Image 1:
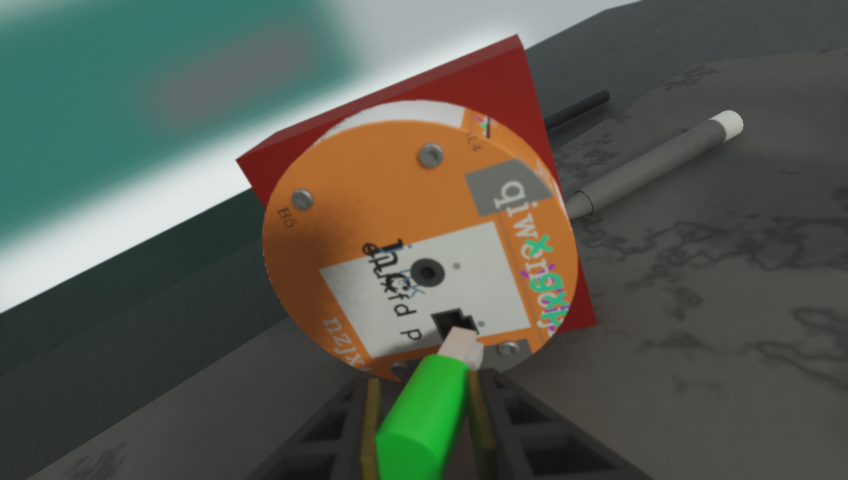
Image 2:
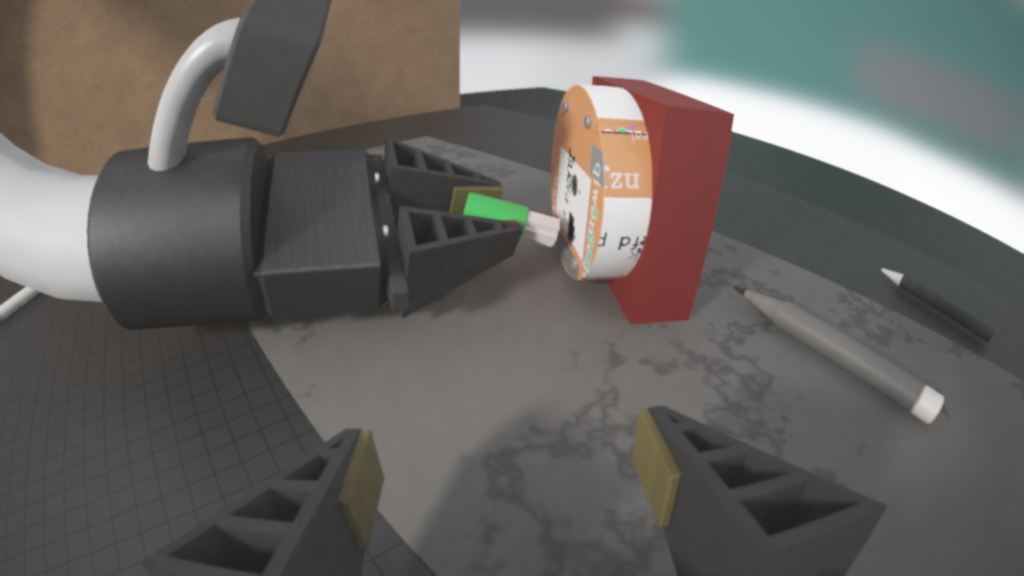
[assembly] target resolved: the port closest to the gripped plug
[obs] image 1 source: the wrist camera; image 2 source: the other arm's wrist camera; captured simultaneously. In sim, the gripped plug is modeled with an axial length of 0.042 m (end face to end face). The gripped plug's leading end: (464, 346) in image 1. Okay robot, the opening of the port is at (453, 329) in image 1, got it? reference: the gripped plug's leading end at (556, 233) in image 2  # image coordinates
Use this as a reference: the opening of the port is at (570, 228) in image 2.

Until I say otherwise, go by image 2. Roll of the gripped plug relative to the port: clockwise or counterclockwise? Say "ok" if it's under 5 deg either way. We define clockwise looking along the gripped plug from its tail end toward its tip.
clockwise
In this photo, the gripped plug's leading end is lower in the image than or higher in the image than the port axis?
lower
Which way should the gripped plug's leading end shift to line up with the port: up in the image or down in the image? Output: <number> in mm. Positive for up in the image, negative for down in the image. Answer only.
1.9
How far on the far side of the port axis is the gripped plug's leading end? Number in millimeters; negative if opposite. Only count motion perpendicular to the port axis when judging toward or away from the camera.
-3.1
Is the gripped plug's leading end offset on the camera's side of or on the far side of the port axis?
camera's side
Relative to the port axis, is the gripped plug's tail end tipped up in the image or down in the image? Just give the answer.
up
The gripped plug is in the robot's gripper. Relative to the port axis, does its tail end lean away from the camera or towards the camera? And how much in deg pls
2 deg away
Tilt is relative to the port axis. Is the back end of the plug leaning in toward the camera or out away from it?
away
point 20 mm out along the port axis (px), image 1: (447, 382)
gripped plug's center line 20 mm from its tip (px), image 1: (440, 392)
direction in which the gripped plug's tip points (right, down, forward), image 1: [0.36, -0.33, 0.87]
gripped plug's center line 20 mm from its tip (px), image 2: (513, 221)
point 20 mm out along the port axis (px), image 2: (527, 229)
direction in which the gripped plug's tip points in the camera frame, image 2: [0.96, 0.24, 0.10]
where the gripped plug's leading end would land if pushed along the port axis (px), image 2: (572, 232)
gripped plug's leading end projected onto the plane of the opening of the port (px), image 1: (465, 327)
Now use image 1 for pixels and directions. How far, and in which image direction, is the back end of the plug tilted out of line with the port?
14° to the left
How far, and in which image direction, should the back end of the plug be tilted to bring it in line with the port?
14° to the right
